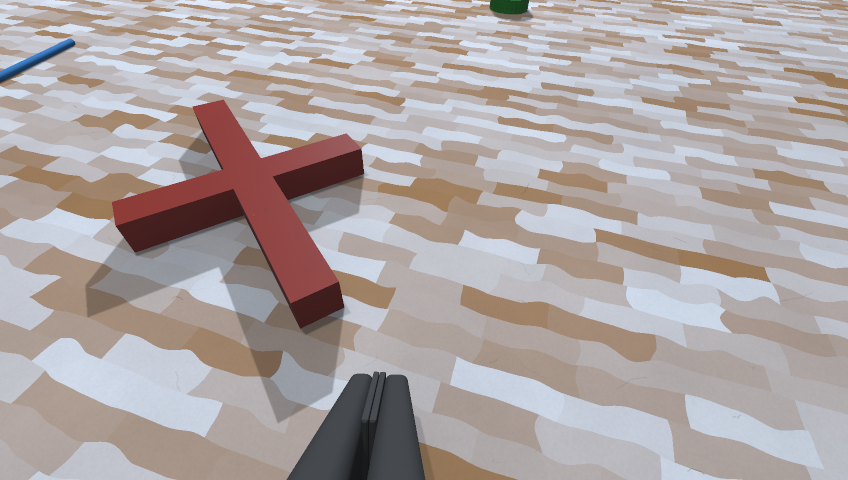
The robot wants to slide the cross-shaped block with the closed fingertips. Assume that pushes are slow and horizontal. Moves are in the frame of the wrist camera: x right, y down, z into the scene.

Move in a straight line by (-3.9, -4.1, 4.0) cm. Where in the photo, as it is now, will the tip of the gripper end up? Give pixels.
(281, 242)

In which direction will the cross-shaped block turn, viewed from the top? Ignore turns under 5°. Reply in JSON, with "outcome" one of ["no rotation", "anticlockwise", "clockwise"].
{"outcome": "no rotation"}

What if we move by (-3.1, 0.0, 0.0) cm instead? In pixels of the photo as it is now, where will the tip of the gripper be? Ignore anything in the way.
(256, 404)

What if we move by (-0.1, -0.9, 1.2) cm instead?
(379, 355)

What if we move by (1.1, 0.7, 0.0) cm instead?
(423, 432)

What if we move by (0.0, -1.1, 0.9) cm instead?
(383, 349)
